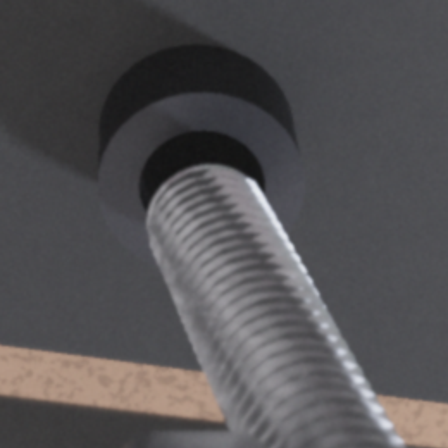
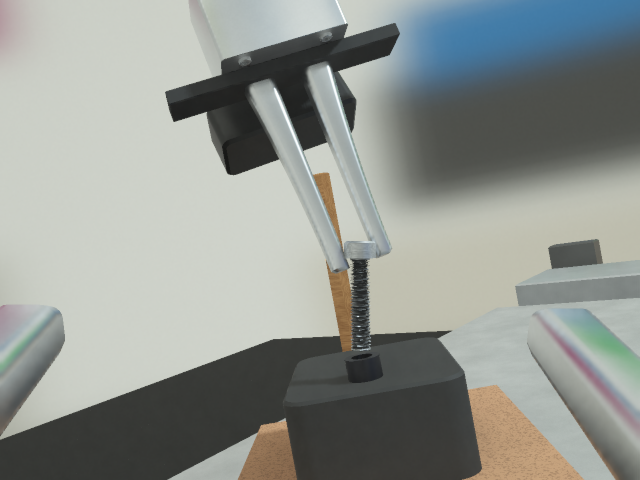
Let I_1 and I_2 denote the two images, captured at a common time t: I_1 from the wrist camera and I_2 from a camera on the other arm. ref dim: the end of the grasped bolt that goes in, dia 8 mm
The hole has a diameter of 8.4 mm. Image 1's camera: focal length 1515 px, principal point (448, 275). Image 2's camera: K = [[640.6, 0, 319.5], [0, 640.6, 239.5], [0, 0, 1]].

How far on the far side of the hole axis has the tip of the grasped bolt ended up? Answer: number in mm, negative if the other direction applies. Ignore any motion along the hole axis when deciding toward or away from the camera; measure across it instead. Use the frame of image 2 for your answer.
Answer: -1
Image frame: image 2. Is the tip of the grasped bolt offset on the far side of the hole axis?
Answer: No
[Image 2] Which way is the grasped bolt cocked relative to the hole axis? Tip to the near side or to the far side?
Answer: Near side
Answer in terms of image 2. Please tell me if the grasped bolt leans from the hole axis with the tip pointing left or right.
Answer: Left
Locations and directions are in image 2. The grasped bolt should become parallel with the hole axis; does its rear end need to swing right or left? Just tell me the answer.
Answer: Left
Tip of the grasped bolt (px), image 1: (204, 215)
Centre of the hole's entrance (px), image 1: (202, 187)
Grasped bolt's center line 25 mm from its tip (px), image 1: (310, 430)
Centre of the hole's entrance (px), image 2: (361, 356)
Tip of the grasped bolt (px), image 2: (360, 349)
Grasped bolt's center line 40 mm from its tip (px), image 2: (359, 246)
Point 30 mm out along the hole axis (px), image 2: (347, 280)
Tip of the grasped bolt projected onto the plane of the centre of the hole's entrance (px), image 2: (362, 356)
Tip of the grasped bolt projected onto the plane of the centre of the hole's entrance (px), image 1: (202, 196)
